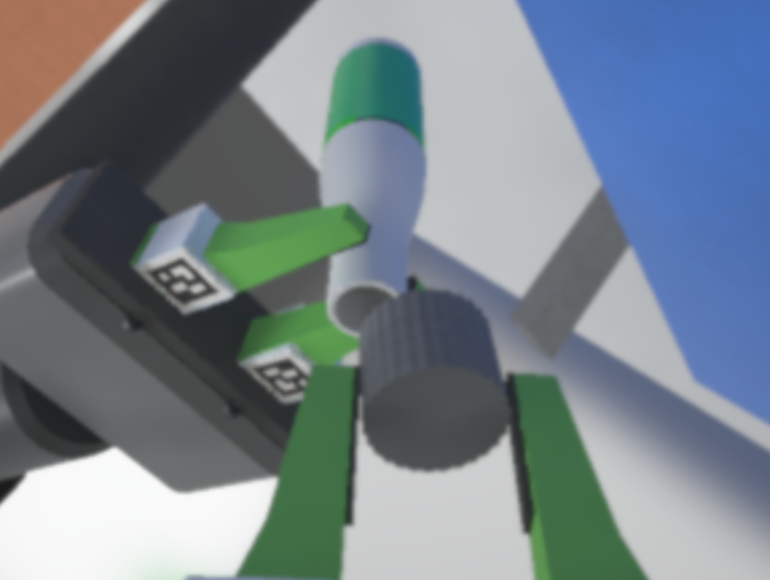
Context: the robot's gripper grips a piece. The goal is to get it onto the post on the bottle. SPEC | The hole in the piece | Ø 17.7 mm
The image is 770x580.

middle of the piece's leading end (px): x=424, y=340
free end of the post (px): x=366, y=310
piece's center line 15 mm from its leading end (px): x=435, y=414
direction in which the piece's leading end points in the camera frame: [-0.06, -0.45, 0.89]
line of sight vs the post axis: 45°
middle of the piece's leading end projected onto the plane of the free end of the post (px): x=421, y=253
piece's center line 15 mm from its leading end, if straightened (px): x=427, y=417

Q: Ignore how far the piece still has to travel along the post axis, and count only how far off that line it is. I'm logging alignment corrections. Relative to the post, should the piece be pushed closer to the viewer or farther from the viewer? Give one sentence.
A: It should be pushed farther from the viewer.

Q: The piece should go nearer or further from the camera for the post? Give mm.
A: Further, 14.8 mm.

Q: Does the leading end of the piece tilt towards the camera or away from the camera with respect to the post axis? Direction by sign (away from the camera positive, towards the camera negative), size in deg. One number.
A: 2

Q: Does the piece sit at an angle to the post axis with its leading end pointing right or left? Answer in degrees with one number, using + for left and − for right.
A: 5

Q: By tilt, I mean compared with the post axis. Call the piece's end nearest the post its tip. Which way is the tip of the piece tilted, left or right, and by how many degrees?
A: Left, 5 degrees

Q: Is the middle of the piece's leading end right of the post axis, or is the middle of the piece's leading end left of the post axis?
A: right

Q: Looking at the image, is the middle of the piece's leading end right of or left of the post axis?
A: right
